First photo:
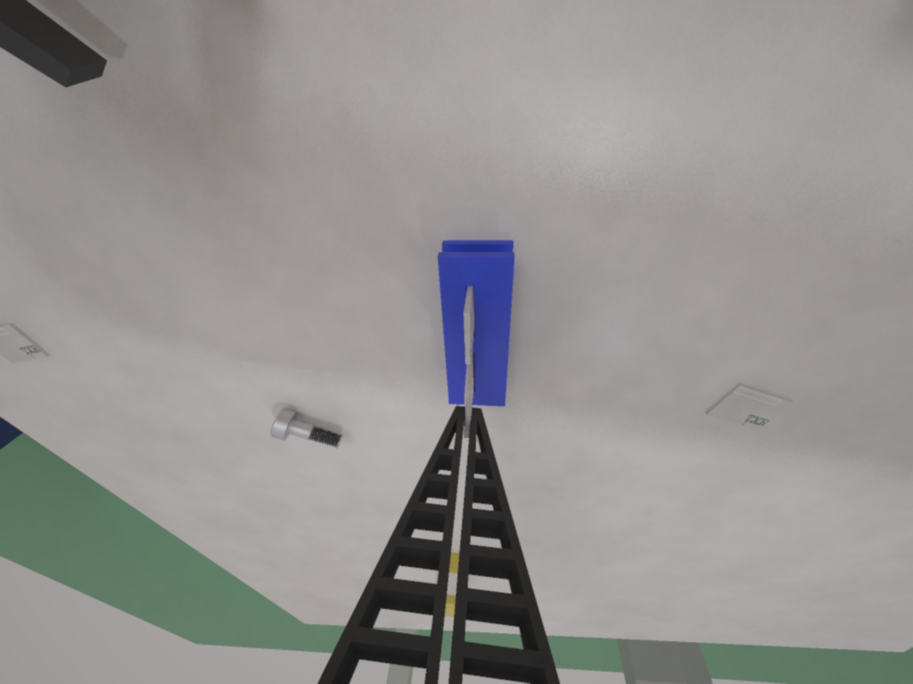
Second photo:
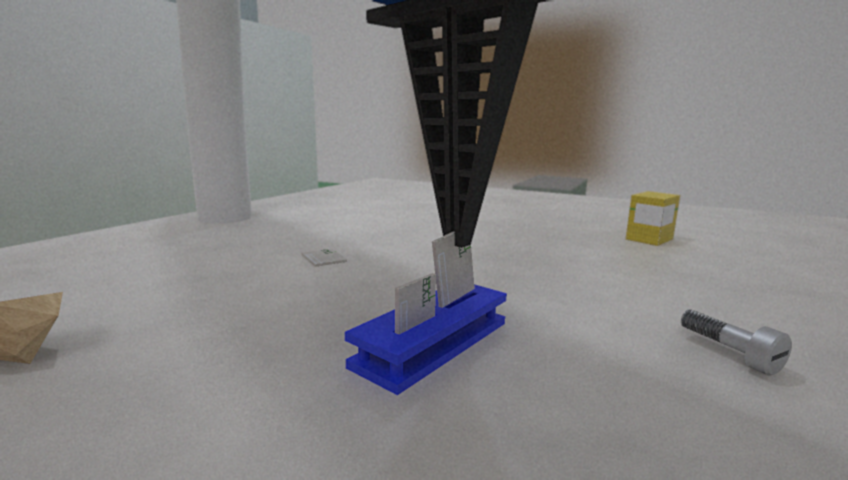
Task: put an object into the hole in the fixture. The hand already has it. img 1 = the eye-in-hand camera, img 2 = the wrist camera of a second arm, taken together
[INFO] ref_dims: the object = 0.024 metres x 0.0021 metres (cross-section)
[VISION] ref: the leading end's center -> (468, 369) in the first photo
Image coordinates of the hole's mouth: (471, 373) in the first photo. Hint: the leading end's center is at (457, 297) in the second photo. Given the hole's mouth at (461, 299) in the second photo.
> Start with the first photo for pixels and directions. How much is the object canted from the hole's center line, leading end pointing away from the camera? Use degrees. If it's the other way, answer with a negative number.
7.0
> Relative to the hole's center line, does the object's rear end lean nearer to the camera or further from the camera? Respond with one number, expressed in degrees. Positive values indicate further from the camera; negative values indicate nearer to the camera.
-7.0
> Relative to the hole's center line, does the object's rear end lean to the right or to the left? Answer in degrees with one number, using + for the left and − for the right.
-3.0
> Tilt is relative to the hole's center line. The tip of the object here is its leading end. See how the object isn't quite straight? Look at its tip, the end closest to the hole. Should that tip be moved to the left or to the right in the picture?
Right
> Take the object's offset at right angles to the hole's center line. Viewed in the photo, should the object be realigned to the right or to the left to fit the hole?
Right
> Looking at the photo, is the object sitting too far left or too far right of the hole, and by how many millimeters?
Too far left, 2 mm
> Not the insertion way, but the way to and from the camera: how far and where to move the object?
5 mm farther from the camera
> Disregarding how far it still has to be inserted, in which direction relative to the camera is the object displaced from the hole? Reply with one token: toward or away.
toward
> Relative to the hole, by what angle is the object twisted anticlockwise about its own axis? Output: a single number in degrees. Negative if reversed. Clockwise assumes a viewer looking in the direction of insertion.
-4.8
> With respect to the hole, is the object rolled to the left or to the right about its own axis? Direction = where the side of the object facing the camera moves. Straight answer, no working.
Right
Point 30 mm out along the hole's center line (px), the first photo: (467, 421)
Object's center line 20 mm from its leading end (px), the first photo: (468, 396)
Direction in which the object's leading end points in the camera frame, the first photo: [0.04, -0.50, 0.86]
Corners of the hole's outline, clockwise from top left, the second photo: (443, 306), (472, 291), (477, 293), (448, 308)
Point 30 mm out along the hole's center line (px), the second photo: (463, 239)
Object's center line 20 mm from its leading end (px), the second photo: (453, 258)
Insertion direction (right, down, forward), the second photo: [-0.01, 0.97, 0.26]
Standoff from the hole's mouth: 3 mm
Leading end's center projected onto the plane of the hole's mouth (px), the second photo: (457, 303)
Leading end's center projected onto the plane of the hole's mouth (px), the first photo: (469, 365)
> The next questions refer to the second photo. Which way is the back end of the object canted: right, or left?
It's canted left.
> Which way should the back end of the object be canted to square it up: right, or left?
It should be canted right.
